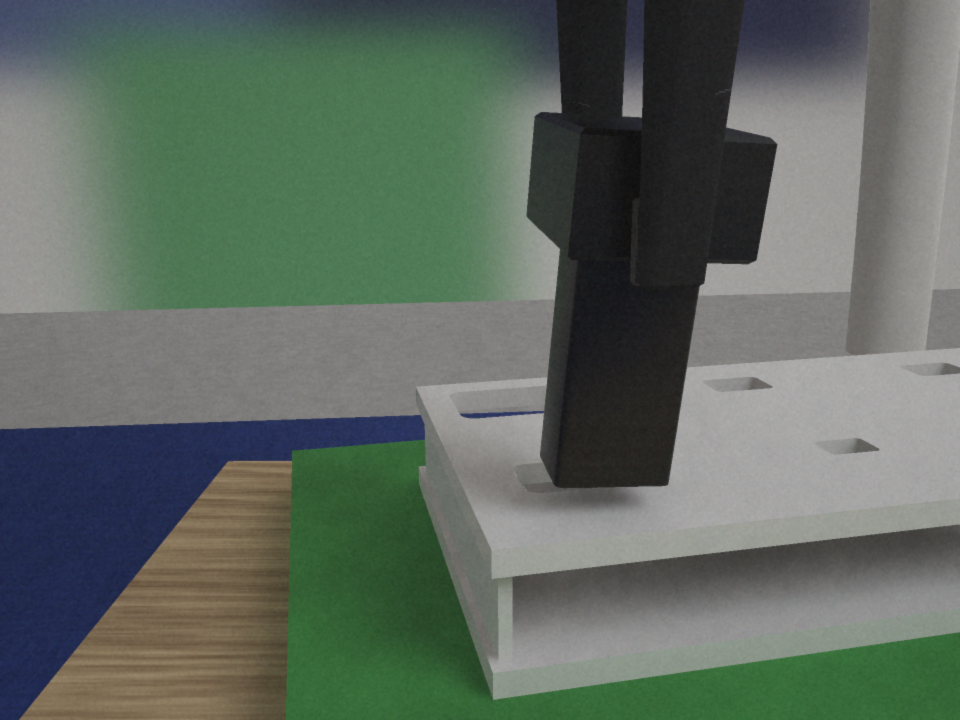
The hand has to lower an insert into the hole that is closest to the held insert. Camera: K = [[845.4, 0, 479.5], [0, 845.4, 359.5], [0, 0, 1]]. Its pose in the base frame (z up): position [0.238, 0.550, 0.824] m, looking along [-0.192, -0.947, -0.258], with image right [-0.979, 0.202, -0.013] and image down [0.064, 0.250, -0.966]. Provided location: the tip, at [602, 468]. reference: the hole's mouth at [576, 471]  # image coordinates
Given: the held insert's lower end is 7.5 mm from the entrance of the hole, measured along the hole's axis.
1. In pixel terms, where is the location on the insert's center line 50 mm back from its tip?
[631, 241]

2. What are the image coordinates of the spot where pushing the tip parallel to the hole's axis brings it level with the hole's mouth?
[601, 500]

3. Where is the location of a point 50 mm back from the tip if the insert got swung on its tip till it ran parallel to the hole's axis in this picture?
[608, 237]

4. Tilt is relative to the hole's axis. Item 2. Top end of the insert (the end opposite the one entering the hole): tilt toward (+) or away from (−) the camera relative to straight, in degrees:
5°

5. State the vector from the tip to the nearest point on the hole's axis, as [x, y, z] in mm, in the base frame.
[0.3, -17.2, 0.0]

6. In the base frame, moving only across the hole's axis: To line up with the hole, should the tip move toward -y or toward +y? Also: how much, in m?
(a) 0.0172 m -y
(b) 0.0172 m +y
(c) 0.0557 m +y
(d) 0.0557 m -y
a

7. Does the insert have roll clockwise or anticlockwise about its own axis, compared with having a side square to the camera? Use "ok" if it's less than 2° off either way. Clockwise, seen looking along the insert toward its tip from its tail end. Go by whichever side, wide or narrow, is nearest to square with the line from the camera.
Anticlockwise

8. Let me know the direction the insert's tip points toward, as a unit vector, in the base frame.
[0.06, -0.11, -0.99]

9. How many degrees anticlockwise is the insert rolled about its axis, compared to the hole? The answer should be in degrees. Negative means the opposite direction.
-3

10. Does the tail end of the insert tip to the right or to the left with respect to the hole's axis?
Right

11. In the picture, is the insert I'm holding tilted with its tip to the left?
Yes

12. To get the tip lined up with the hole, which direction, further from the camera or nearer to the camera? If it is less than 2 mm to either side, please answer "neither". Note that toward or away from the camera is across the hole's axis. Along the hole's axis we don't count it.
Further

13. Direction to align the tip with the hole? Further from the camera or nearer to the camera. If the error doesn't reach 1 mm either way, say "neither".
Further
